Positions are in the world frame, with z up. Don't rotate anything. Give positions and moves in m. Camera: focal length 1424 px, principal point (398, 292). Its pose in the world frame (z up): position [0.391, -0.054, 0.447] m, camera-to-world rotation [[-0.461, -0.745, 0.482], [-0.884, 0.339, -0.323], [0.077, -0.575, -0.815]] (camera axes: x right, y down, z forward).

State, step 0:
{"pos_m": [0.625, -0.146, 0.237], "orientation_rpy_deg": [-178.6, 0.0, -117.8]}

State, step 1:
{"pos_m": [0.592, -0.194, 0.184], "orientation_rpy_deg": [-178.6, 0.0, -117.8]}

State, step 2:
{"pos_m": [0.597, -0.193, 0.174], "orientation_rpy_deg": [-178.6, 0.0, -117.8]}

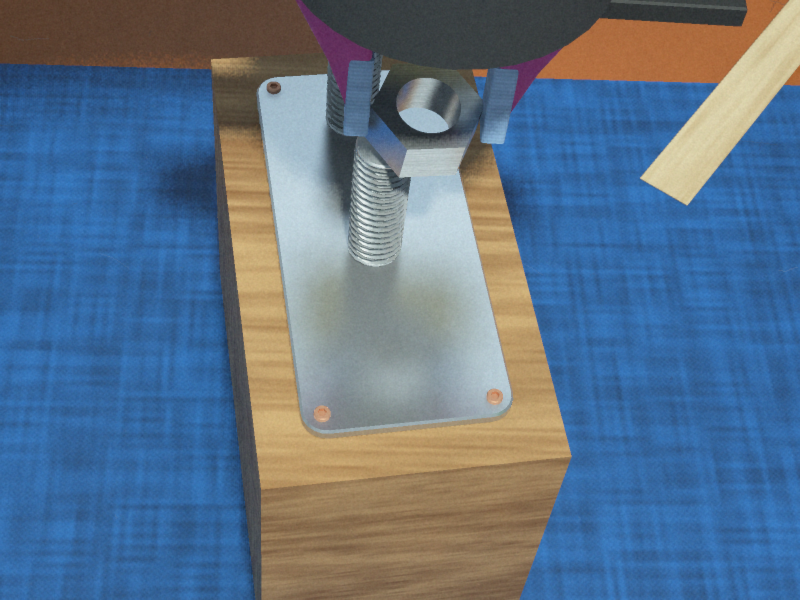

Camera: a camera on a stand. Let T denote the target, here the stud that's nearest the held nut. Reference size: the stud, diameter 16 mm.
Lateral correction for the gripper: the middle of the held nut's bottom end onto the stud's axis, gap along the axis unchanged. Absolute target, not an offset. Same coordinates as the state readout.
[0.601, -0.185, 0.174]
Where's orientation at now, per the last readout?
[-178.6, 0.0, -117.8]
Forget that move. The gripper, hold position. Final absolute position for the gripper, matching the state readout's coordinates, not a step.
[0.597, -0.193, 0.174]
